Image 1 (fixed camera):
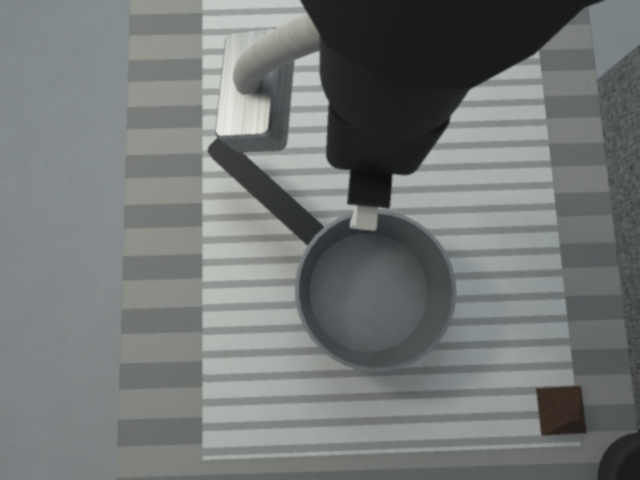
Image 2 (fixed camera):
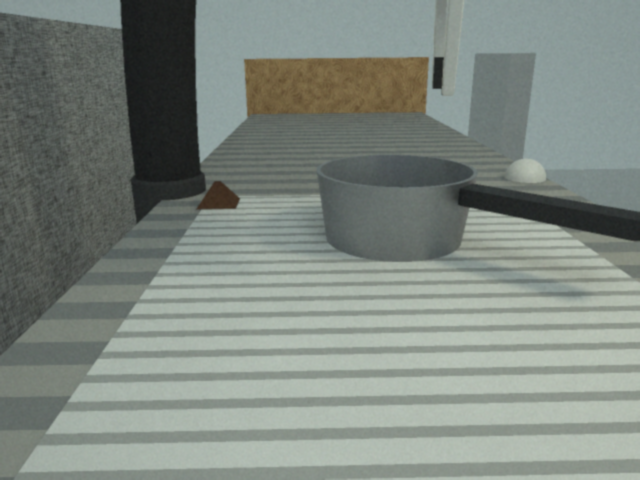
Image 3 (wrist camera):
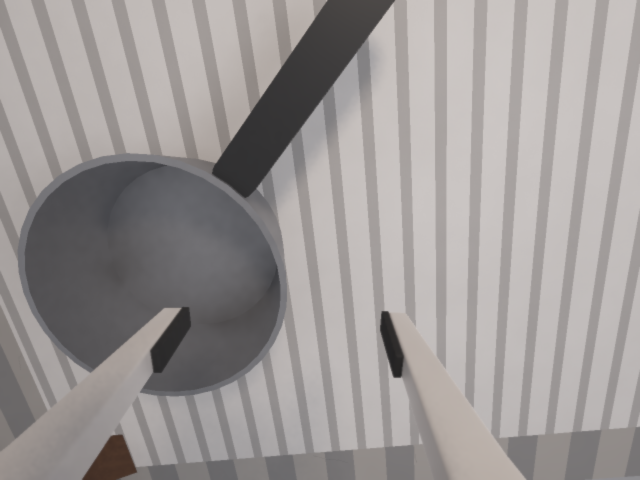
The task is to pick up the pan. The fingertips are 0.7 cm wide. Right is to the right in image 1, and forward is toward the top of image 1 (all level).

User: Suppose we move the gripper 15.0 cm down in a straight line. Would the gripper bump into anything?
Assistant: Yes
